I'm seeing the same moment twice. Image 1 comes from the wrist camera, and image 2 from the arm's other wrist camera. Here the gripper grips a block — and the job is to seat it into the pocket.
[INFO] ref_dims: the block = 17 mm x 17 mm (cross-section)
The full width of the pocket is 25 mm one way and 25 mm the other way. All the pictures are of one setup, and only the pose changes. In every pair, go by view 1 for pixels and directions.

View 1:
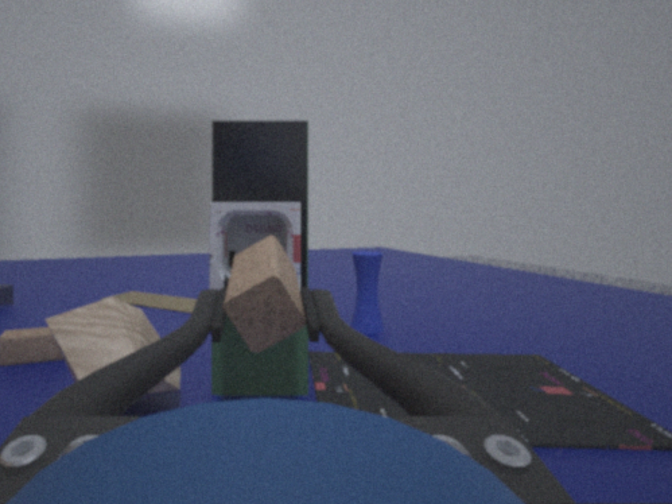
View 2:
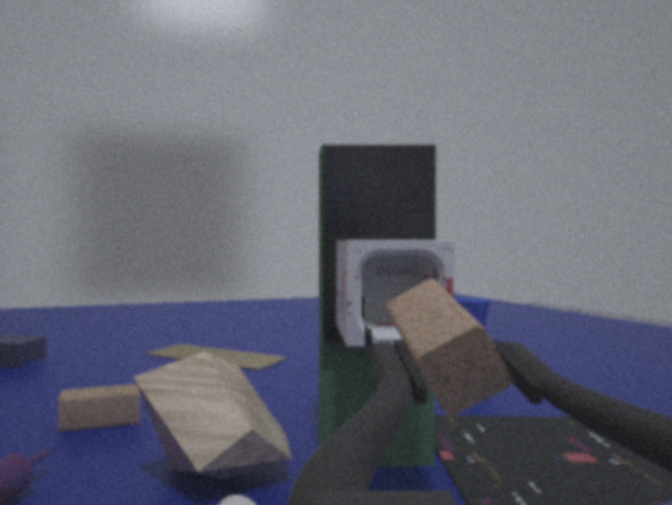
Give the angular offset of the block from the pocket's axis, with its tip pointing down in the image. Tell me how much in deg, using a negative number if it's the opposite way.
-12

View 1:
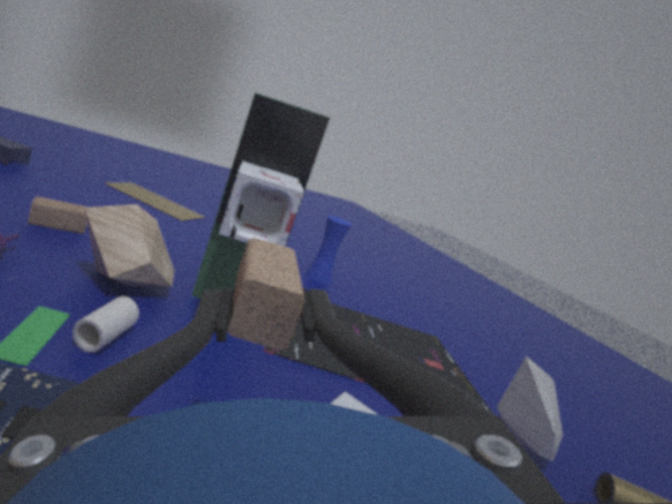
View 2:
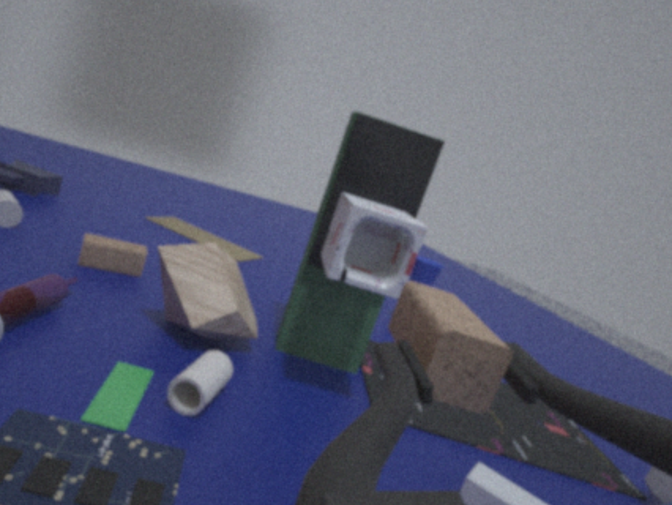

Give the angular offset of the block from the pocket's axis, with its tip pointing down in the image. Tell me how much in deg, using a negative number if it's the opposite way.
0

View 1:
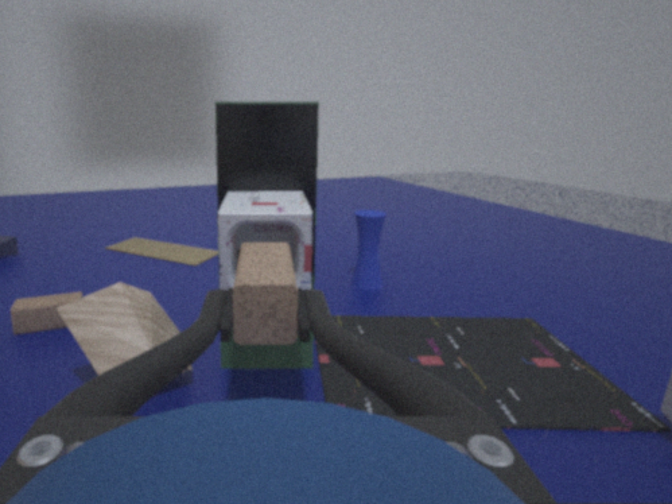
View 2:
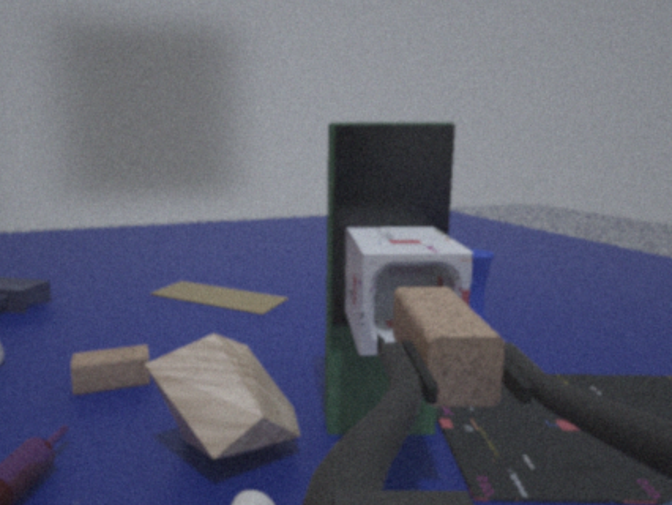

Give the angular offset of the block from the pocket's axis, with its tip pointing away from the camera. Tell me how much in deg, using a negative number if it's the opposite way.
0

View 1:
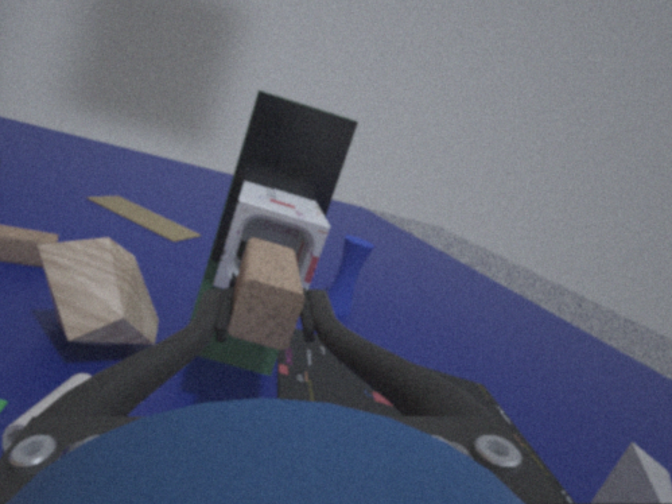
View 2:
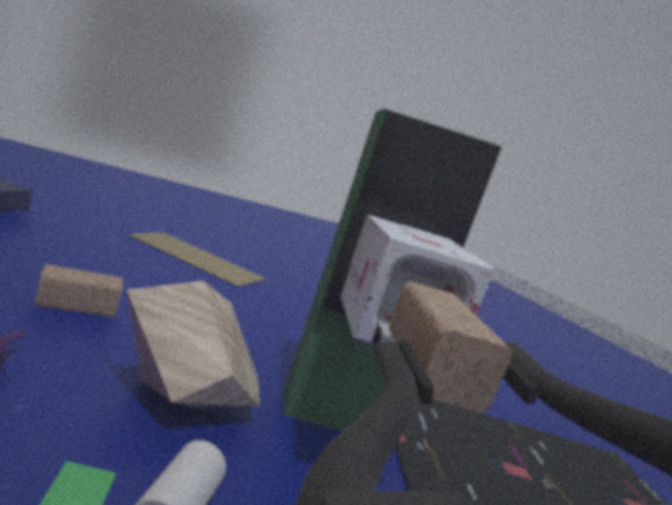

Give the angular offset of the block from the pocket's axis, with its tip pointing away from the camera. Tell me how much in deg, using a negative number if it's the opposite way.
0

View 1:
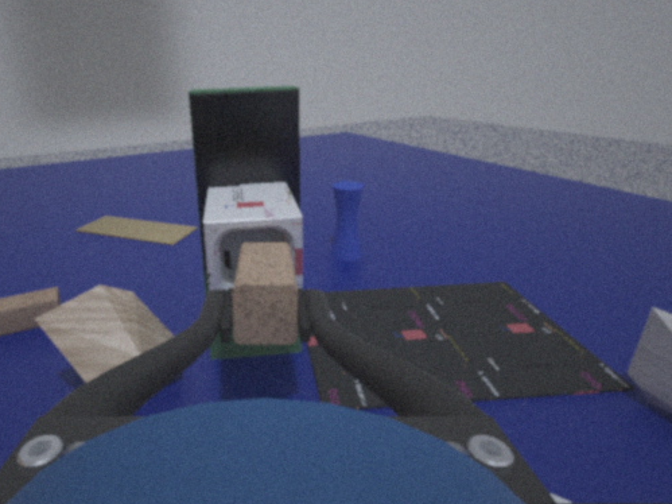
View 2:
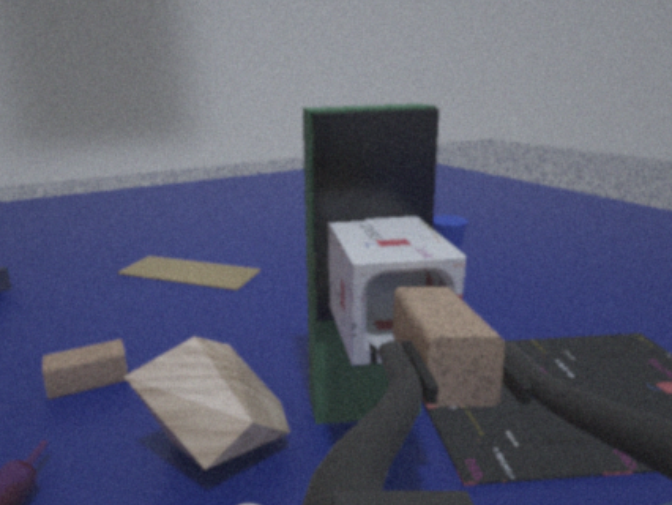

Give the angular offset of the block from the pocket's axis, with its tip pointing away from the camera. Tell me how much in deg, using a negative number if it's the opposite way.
7

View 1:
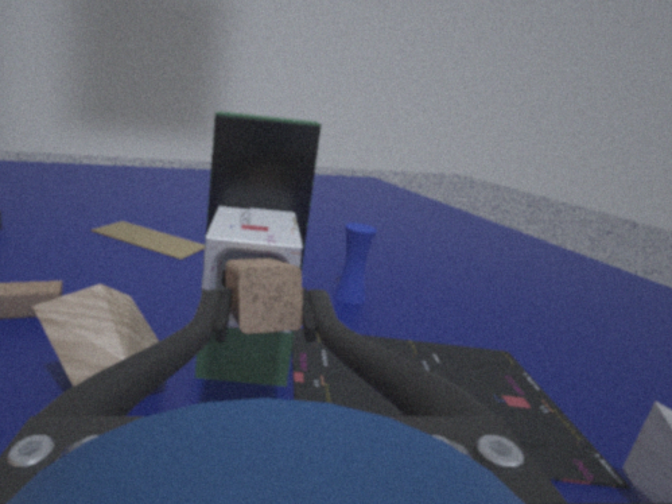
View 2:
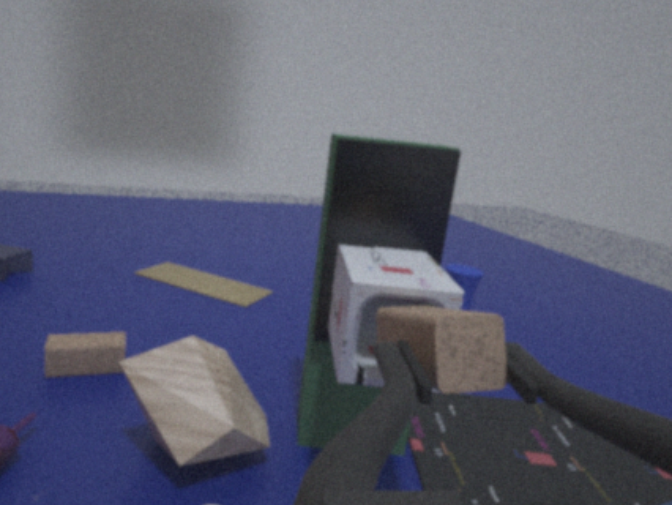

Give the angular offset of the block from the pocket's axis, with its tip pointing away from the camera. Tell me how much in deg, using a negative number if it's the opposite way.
19
